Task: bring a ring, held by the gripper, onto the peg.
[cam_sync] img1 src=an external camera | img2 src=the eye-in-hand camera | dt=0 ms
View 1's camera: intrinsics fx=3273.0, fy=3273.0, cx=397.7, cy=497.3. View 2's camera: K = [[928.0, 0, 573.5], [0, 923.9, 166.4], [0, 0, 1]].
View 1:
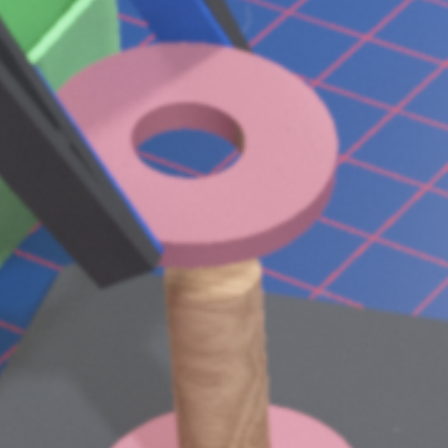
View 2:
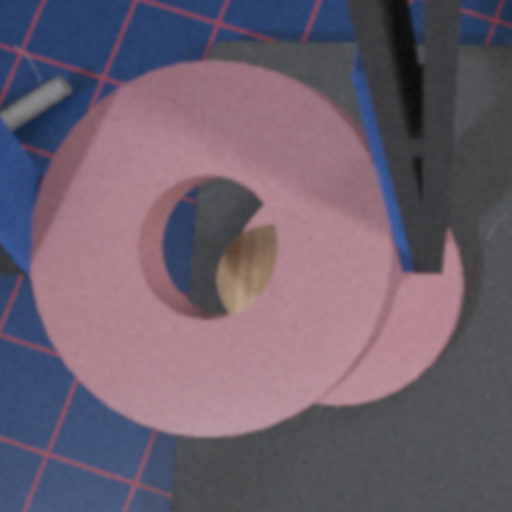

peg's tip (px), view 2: [269, 275]
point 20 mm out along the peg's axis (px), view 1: [205, 177]
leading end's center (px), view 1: [187, 166]

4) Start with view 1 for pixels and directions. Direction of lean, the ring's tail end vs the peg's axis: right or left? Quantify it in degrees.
right, 4 deg

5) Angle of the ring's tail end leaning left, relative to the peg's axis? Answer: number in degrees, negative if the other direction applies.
-4
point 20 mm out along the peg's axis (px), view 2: [224, 270]
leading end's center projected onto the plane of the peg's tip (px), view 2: [275, 254]
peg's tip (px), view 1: [212, 271]

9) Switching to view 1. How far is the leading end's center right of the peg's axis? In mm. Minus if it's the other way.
-3.0

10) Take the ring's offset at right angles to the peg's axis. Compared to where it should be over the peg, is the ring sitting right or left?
left
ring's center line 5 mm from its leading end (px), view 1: [188, 144]

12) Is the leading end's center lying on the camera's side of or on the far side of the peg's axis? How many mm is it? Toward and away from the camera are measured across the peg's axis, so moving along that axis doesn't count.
far side, 1.9 mm

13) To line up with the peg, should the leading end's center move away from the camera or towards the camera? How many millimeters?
towards, 1.9 mm

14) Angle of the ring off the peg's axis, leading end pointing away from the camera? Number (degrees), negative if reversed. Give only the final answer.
7

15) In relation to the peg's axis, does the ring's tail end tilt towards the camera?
yes
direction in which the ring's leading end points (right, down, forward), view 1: [-0.07, 0.67, 0.74]
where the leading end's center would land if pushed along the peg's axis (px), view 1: [194, 265]
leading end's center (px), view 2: [228, 245]
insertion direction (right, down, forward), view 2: [-0.01, 0.16, 0.99]

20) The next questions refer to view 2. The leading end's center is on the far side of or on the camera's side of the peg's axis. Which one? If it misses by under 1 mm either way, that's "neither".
neither
